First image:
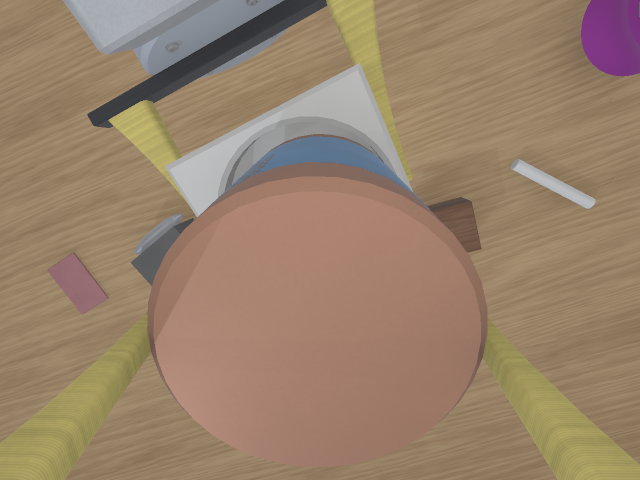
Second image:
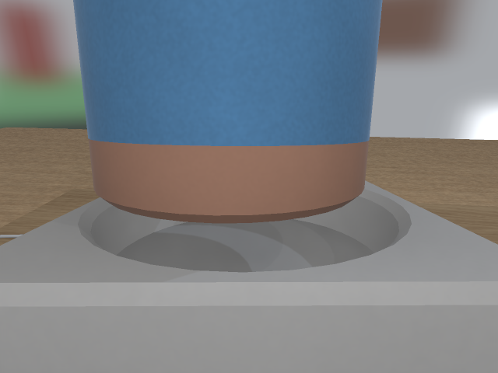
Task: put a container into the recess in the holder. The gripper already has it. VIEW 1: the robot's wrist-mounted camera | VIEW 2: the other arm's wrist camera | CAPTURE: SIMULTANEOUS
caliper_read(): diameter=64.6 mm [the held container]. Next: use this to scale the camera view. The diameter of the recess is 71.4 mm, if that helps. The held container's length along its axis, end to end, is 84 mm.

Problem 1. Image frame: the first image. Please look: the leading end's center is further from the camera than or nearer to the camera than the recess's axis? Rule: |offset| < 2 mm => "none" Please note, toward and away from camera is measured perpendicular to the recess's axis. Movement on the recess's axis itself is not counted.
none
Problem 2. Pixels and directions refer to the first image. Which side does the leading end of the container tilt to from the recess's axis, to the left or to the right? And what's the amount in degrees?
Right, 1°
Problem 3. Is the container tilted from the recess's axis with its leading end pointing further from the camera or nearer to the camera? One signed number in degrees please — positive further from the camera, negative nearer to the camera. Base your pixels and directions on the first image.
0
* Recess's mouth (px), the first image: (310, 213)
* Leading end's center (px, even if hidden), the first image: (320, 217)
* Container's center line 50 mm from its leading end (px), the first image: (319, 271)
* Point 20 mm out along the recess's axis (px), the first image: (308, 229)
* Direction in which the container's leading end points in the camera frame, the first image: [0.00, -0.35, 0.94]
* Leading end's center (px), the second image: (233, 184)
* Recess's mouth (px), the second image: (246, 199)
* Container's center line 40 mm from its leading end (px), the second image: (232, 18)
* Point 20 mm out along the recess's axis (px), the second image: (245, 120)
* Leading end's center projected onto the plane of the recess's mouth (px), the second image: (233, 197)
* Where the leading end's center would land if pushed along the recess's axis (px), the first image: (320, 214)
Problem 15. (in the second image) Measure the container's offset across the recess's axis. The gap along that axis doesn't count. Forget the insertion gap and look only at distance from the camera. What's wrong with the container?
Too far from the camera.
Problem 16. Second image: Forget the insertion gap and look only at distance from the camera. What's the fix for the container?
Move it toward the camera.
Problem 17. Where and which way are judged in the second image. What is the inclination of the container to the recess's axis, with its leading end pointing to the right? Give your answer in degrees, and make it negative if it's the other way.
-1
